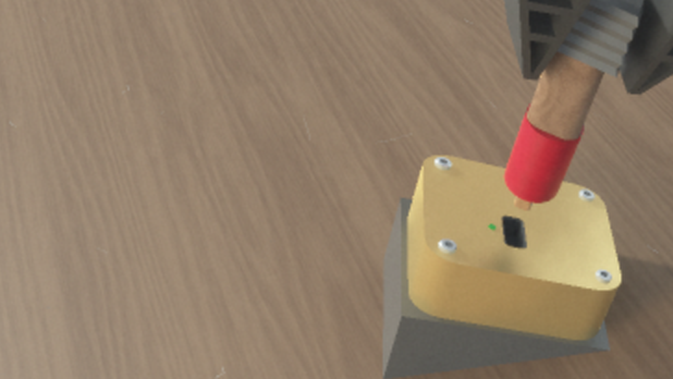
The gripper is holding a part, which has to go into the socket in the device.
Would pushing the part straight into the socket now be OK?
No. Twist the part 17° counterclockwise, as seen from its back end. Then guide it straight in.
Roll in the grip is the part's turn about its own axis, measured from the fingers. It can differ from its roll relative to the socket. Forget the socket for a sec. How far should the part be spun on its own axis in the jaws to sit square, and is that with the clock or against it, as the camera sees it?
30 degrees against the clock
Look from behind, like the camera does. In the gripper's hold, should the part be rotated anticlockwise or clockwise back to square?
It should be rotated anticlockwise by 30 degrees.
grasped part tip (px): (525, 198)
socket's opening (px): (514, 232)
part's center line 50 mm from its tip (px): (592, 24)
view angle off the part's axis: 58°
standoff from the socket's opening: 11 mm
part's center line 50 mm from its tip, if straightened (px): (587, 22)
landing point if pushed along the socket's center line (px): (513, 231)
